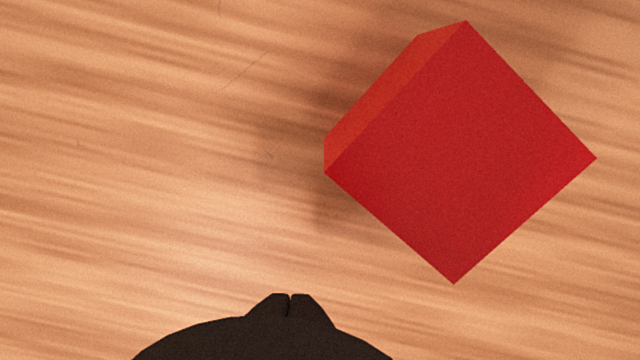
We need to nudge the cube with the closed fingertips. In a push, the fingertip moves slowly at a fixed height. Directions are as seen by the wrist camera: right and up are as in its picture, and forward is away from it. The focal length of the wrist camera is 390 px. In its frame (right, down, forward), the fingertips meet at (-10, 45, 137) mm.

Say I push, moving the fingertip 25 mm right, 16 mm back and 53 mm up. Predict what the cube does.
It slides, and turns clockwise by about 25° (seen from above).

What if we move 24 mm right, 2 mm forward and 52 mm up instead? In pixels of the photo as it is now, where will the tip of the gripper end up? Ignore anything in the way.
(359, 160)

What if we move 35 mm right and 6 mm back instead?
(393, 314)
